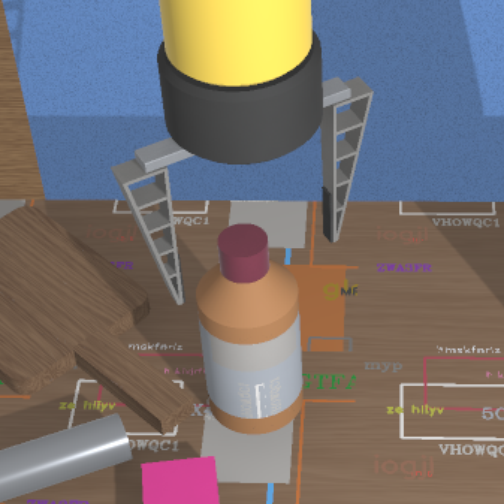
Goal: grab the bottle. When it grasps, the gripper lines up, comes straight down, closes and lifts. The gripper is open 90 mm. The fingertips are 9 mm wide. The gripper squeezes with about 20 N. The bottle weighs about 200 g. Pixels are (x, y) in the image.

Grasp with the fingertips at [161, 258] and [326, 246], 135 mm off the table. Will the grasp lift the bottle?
No
